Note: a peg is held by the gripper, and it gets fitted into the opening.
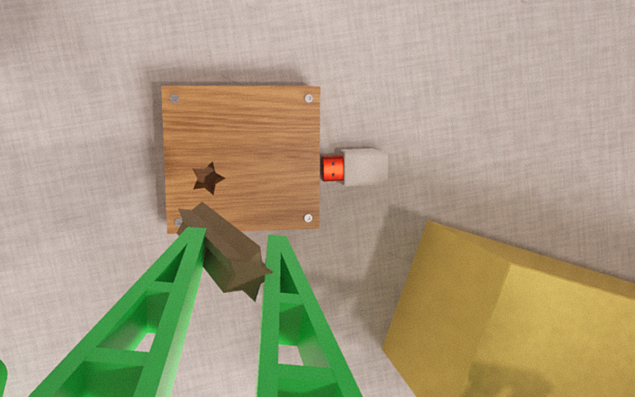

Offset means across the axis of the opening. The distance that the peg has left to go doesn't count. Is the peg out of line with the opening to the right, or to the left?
left
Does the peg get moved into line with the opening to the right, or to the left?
right
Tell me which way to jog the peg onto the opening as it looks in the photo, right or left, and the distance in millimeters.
Right, 4.7 millimeters
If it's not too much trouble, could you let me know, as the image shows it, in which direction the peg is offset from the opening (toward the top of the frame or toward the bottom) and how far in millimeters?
Toward the bottom of the frame, 5.1 mm
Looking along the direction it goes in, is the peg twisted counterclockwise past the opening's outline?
No.
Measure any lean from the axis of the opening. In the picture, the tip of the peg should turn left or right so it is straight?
right
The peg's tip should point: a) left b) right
b
